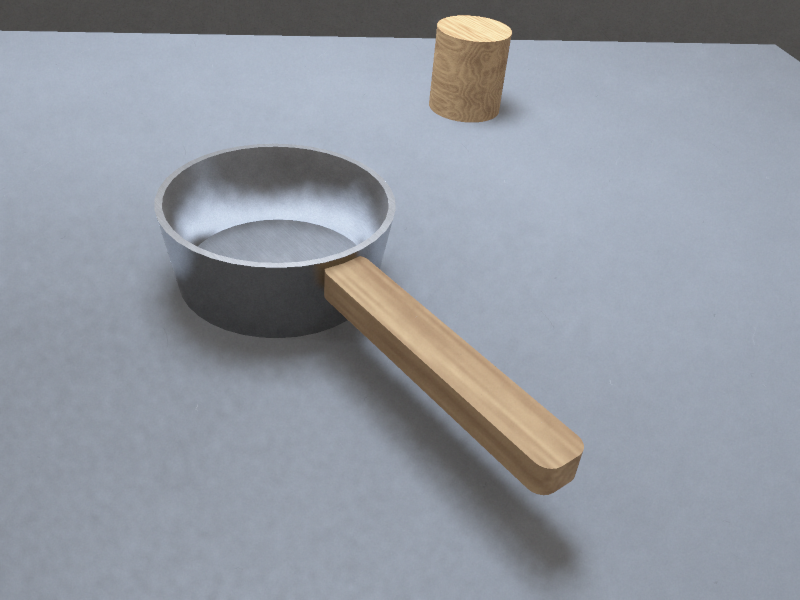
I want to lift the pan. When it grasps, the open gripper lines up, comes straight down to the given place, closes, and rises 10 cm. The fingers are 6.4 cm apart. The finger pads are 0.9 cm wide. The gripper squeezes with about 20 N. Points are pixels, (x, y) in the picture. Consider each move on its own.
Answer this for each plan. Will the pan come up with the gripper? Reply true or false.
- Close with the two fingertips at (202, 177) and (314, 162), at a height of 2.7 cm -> false
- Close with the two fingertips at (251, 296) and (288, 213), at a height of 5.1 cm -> false
